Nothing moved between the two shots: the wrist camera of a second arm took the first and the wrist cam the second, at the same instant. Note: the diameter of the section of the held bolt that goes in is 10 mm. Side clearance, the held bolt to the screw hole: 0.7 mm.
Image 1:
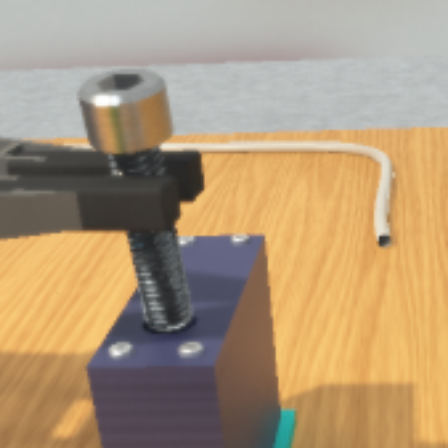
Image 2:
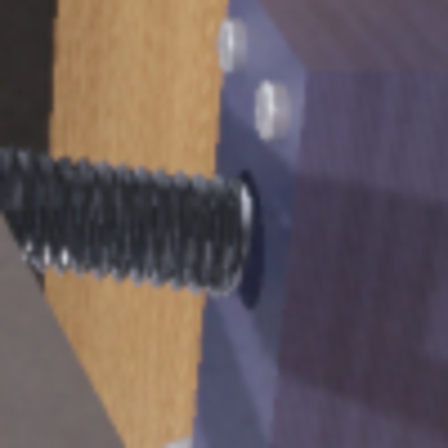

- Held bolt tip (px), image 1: (169, 318)
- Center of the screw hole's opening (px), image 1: (169, 322)
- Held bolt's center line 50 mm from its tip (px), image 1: (120, 83)
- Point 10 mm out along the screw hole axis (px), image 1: (163, 278)
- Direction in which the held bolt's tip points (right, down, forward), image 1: [0.06, 0.79, 0.62]
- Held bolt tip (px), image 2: (236, 239)
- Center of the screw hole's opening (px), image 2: (246, 239)
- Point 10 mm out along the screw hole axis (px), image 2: (124, 239)
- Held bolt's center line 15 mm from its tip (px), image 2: (56, 213)
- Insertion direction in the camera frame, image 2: [1.00, 0.00, 0.00]
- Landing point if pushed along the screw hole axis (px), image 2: (246, 239)
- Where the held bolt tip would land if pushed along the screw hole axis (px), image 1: (170, 322)

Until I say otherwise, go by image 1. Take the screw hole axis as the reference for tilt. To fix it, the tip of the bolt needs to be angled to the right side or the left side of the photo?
It needs to be angled to the left side.

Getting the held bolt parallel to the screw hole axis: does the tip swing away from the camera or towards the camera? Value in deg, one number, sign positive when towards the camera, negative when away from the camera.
8.7

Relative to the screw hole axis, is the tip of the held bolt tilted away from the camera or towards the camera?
Away

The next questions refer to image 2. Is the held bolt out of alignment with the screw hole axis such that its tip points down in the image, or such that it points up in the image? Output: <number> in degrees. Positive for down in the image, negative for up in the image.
7.9
